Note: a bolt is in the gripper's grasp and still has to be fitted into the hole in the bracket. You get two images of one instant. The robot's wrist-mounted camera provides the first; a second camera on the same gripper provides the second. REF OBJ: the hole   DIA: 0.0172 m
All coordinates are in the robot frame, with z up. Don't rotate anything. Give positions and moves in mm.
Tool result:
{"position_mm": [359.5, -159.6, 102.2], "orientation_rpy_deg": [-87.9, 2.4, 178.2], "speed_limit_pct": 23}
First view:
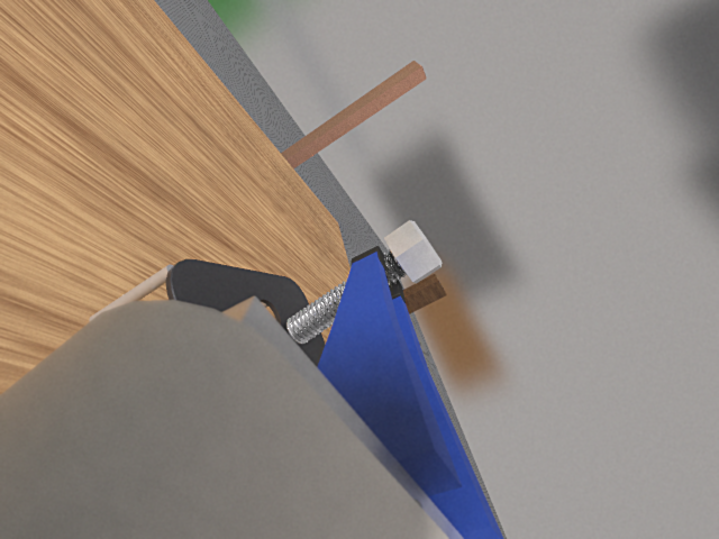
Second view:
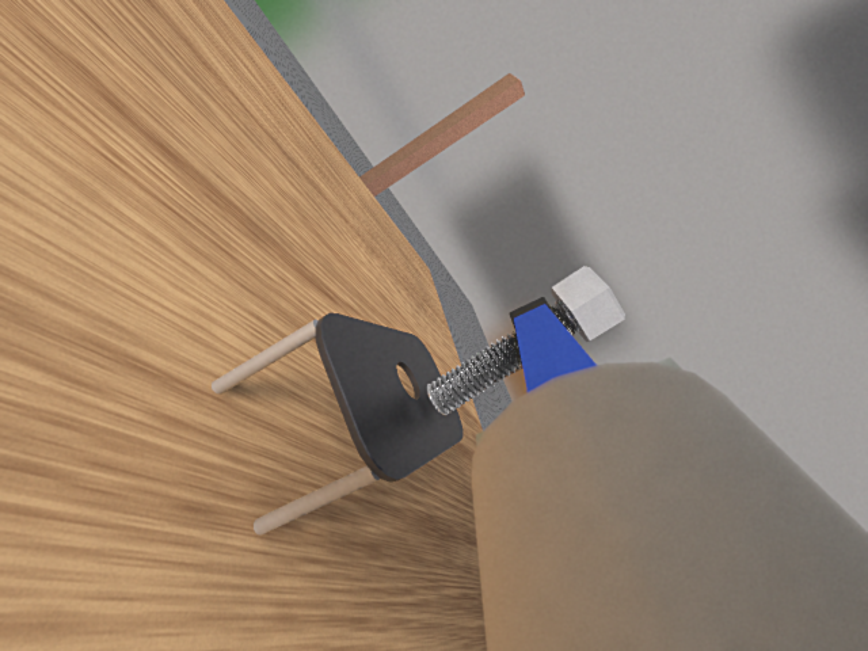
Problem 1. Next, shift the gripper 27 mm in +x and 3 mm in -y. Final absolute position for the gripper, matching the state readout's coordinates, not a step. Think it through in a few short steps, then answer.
Now at [359.5, -159.6, 102.2]
Move by [27.0, -3.0, 0.0]
x: 359.5 + 27.0 = 386.5
y: -159.6 - 3.0 = -162.6
z: 102.2 + 0.0 = 102.2
So: [386.5, -162.6, 102.2]
